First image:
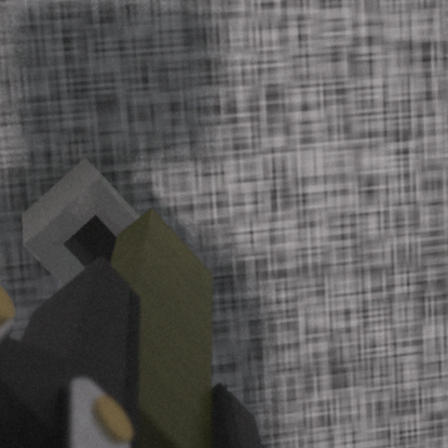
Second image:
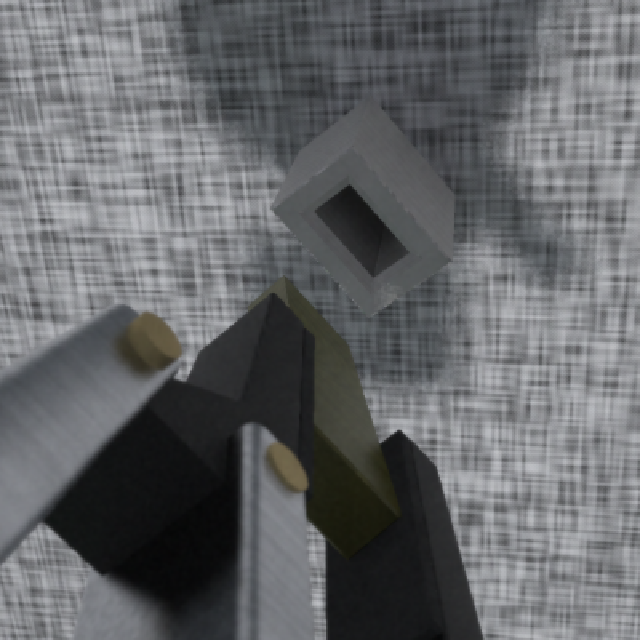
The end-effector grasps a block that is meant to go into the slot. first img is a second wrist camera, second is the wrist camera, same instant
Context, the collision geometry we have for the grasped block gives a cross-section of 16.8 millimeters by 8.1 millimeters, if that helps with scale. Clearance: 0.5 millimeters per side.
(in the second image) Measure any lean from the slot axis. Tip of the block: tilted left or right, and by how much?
Left by 9.7°
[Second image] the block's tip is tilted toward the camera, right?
no
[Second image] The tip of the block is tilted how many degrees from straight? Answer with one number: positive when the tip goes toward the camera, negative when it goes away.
-14.6°
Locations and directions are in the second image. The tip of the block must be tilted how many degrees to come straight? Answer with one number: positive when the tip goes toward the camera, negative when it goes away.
+14.6°
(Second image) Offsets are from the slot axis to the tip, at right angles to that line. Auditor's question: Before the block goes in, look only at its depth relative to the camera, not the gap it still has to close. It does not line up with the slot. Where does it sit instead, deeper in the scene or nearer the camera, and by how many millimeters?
Deeper in the scene, 8.6 mm
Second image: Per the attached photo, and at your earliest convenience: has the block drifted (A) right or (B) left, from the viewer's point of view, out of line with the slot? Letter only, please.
B
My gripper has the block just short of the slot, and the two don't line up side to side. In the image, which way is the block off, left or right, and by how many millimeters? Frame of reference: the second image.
Left, 6.0 mm
